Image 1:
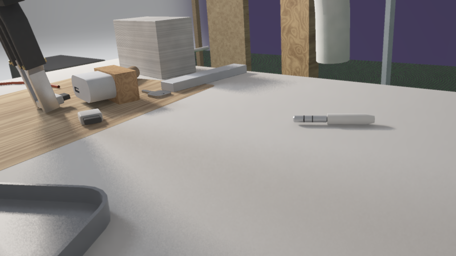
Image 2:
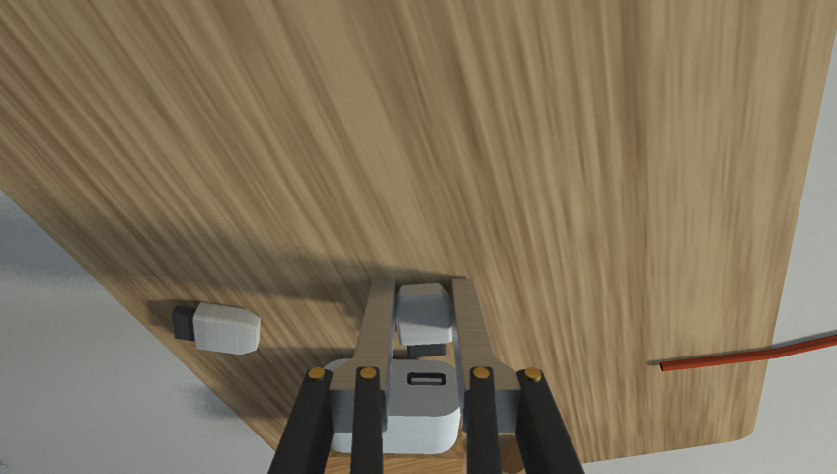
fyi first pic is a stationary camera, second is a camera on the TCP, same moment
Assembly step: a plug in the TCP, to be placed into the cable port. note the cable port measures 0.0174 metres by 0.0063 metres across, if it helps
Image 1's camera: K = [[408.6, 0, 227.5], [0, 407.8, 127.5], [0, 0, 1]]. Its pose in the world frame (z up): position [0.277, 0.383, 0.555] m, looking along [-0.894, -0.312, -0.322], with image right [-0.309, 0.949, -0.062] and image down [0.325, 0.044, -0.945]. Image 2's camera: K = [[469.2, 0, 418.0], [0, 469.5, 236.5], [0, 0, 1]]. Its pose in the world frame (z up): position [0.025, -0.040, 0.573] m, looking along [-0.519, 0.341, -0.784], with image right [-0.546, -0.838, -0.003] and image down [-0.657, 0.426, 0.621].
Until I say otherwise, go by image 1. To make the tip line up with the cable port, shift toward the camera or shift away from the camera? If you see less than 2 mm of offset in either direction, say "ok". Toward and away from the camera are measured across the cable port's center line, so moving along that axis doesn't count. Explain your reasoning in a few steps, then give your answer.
Image 1: tip at (67, 95), cable port at (76, 89)
Image 2: tip at (427, 352), cable port at (426, 378)
Let g be the gap along the axis, d the offset away from image 1's camera, and s the offset downward in image 1
s ≈ 4.6 mm
In image 1 it looks 12.1 mm out along the axis: 0.96 g + 0.27 d = 12.1
In image 2 it looks -0.4 mm across the axis (right is positive): 0.96 d - 0.27 s = -0.4
Solving: g = 12.4 mm, d = 0.9 mm
Answer: ok

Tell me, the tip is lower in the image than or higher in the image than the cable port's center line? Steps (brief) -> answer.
Tip at (67, 95), cable port at (76, 89)
Gap along the axis ≈ 12.3 mm
Pushed straight in, it lands at (77, 93)
Its miss has a component of 3.8 px down in the image
Scale that way ≈ 0.83 px/mm
Offset = 3.8 / 0.83 = 4.6 mm
Answer: lower

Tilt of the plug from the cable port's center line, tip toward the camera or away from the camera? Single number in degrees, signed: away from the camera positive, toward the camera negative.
+5

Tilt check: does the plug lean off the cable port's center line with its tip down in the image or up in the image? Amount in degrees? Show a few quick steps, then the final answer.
Tip at (67, 95)
30 mm back along its center line: (42, 103)
If it were straight, that would be at (41, 100)
The difference has a component of 3.3 px down in the image
At about 0.87 px/mm, that's 3.3 / 0.87 = 3.8 mm
Its rear end leans asin(3.8 / 30) = 7° that way, so its tip points up in the image
Answer: up, 7 degrees

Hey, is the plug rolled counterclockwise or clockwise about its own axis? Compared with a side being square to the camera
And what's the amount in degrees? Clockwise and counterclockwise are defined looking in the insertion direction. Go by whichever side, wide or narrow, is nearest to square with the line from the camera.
Can't tell exactly from this view: probably between 23 degrees clockwise and 11 degrees counterclockwise. I'd look again from closer, or from another side.
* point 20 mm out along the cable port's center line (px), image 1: (60, 93)
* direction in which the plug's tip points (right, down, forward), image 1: [0.71, -0.36, 0.60]
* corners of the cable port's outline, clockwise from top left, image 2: (406, 372), (446, 373), (446, 385), (406, 384)
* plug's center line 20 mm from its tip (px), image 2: (423, 317)
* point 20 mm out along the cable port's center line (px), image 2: (428, 349)
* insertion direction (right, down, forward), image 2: [-0.03, 0.78, 0.62]
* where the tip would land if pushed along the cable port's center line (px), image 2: (426, 369)
